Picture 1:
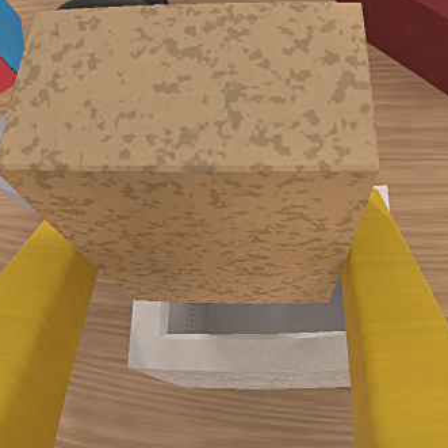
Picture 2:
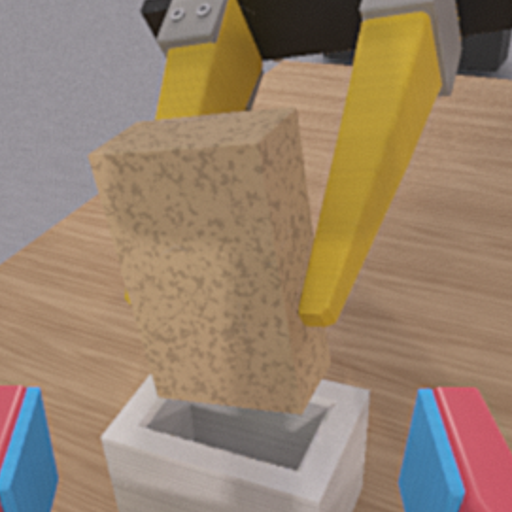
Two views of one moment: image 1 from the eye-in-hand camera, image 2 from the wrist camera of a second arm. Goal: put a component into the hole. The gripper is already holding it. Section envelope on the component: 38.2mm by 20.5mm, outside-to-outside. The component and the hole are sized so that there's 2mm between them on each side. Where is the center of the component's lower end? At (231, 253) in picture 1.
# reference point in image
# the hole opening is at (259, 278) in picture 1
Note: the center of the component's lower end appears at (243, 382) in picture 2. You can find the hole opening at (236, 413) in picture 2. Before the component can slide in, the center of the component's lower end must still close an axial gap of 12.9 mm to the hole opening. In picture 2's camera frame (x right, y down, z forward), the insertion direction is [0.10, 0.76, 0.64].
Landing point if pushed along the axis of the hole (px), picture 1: (245, 272)
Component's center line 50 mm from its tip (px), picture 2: (202, 189)
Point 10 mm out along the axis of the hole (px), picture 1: (249, 264)

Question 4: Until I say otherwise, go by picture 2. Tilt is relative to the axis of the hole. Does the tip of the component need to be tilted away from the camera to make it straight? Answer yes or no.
yes

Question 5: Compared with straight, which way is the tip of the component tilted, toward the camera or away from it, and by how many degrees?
Toward the camera, 7°
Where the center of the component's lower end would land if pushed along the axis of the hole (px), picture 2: (245, 420)

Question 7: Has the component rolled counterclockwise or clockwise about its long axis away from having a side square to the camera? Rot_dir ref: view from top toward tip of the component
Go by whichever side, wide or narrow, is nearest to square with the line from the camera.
Clockwise
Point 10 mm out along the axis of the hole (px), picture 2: (234, 384)
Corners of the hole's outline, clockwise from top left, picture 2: (185, 368), (329, 402), (296, 467), (144, 424)

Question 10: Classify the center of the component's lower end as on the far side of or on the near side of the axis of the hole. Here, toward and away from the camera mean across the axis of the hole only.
Near side

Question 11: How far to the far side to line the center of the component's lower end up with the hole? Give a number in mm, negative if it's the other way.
3

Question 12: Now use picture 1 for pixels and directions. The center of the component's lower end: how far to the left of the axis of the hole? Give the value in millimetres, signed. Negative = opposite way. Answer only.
3

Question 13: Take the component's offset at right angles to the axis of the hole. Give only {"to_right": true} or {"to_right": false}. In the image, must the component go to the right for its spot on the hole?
{"to_right": true}

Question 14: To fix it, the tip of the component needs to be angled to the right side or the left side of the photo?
It needs to be angled to the right side.

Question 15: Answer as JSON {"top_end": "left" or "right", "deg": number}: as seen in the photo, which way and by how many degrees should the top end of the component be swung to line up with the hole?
{"top_end": "left", "deg": 9}
